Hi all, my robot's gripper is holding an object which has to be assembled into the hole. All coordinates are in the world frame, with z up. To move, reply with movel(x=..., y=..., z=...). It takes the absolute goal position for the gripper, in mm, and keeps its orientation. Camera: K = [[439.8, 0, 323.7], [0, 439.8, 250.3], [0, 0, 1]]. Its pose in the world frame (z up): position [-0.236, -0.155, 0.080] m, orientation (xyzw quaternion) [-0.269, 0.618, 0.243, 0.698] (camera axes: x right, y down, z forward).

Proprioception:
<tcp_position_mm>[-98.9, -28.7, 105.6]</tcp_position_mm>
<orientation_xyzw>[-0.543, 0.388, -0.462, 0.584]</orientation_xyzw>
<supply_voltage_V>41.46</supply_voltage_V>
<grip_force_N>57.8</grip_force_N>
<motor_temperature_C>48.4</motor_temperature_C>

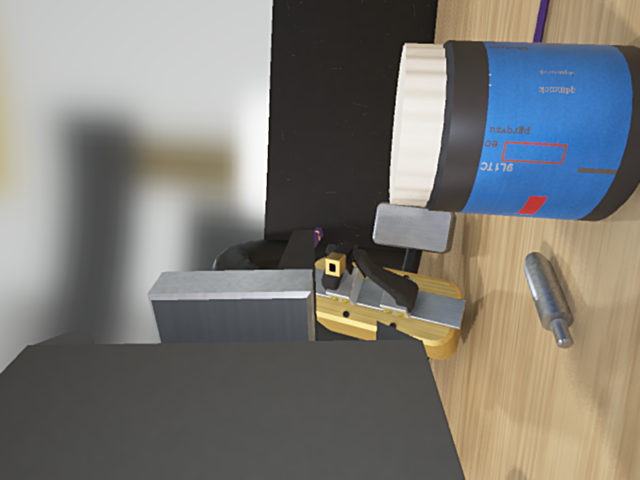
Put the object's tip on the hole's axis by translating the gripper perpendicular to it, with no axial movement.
movel(x=-106.3, y=-5.1, z=104.2)
